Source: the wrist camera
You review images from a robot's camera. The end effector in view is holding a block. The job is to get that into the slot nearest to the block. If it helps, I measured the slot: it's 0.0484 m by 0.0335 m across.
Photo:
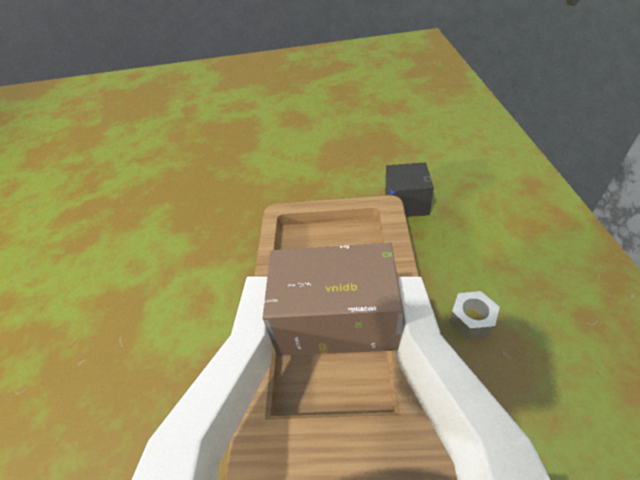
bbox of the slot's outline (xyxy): [269, 331, 395, 414]
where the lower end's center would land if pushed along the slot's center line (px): (340, 355)
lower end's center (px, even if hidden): (336, 319)

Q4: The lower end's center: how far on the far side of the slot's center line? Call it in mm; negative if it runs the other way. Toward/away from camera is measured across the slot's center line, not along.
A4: +5.9

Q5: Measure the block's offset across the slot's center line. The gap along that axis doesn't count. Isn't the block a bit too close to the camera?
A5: No
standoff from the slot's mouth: 29.1 mm
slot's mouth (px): (330, 370)
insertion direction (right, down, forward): [0.10, 0.68, 0.73]
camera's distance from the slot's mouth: 16.6 cm

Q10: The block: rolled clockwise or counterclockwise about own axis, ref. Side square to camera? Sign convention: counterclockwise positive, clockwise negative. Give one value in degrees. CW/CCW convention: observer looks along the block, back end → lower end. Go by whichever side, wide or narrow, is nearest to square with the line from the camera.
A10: -5
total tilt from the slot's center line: 0°
